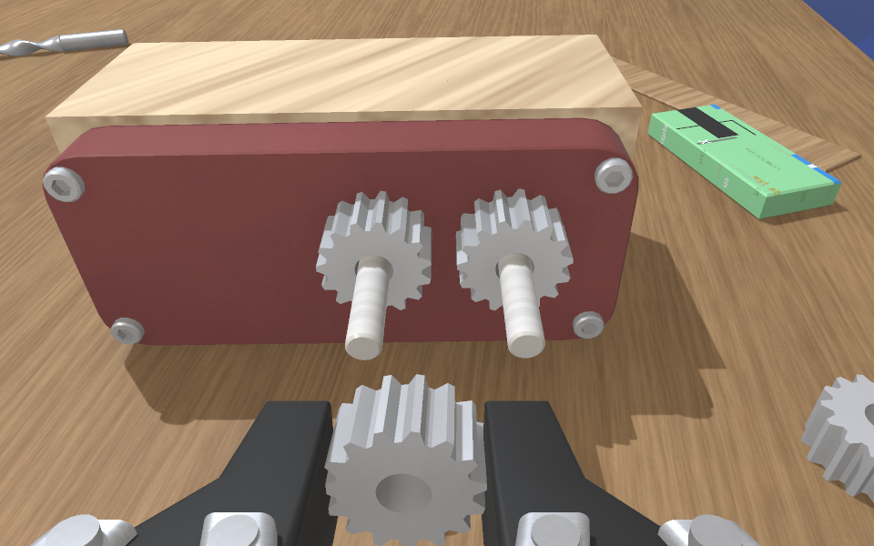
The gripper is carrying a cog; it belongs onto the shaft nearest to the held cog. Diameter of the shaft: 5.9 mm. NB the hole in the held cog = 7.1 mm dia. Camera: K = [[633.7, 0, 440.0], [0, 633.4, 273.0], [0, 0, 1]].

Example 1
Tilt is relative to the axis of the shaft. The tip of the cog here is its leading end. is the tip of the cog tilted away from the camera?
yes
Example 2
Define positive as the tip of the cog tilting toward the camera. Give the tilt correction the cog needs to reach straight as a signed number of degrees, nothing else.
8
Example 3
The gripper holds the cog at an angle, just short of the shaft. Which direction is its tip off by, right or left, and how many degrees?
Right, 3 degrees
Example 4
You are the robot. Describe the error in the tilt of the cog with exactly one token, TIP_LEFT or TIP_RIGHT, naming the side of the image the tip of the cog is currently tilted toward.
TIP_RIGHT
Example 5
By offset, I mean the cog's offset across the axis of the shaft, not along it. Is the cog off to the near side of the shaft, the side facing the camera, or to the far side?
far
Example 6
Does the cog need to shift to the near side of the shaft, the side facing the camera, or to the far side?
near
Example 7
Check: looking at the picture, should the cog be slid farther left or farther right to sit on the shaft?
Farther left
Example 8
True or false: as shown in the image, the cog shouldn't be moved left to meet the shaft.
False
